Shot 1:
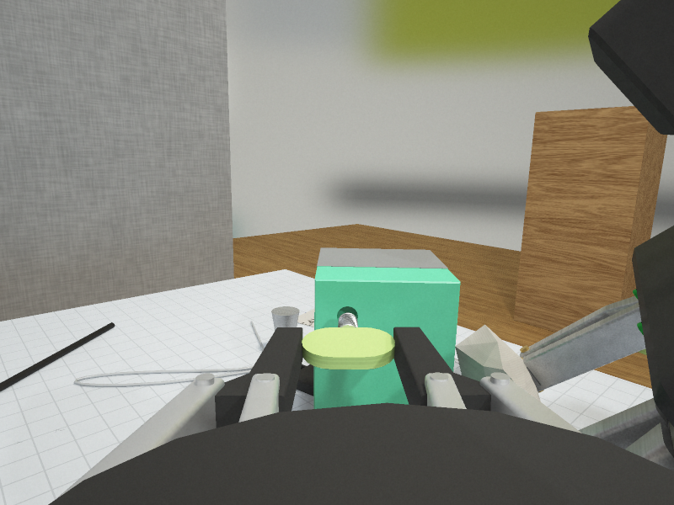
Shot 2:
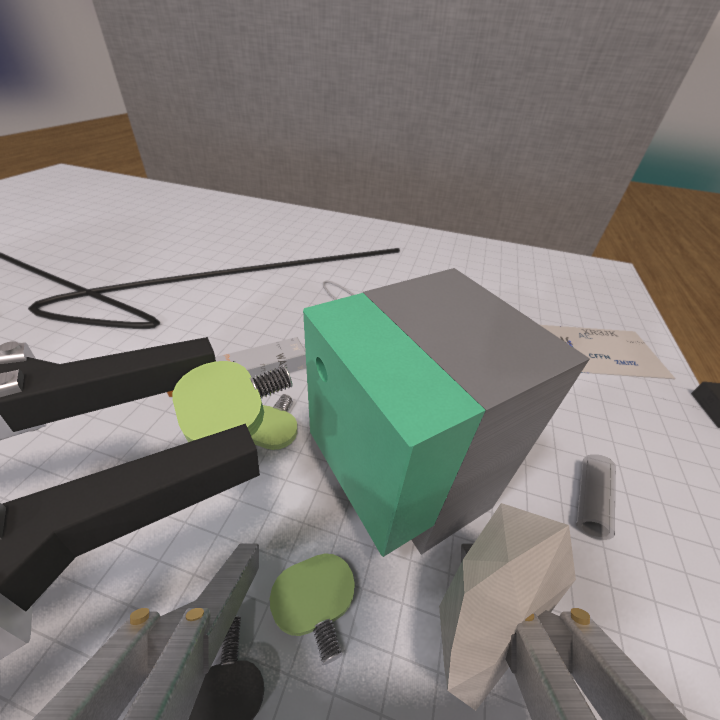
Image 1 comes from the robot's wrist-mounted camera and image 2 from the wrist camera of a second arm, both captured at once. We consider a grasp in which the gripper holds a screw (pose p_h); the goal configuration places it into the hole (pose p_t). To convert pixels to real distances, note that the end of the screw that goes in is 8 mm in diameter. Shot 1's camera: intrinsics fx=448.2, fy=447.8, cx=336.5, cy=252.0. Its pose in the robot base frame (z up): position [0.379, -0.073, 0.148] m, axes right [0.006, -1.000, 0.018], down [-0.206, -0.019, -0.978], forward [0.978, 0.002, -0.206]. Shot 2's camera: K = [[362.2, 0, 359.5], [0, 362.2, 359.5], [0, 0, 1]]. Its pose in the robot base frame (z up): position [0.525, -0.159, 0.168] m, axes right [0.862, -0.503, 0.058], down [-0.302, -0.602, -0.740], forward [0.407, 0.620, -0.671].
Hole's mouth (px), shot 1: x=347, y=316
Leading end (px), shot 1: x=347, y=321
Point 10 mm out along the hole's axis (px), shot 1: x=347, y=324
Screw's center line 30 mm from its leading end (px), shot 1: x=348, y=357
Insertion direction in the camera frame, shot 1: [0.01, -0.21, 0.98]
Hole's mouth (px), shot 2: x=321, y=369
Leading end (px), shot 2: x=288, y=376
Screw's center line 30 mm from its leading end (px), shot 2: x=192, y=412
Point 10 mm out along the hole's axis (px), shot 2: x=294, y=379
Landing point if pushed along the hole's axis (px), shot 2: x=321, y=364
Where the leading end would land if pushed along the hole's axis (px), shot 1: x=347, y=311

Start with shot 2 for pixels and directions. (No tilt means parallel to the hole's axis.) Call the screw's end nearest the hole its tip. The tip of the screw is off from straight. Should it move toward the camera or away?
away

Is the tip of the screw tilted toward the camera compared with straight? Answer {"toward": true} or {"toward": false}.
{"toward": true}

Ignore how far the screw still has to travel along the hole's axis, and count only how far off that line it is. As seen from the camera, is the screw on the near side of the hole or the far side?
near

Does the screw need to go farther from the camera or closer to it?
Farther from the camera, by 1.6 mm.

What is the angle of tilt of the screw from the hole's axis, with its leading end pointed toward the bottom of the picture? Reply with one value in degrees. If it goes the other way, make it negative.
-2.1
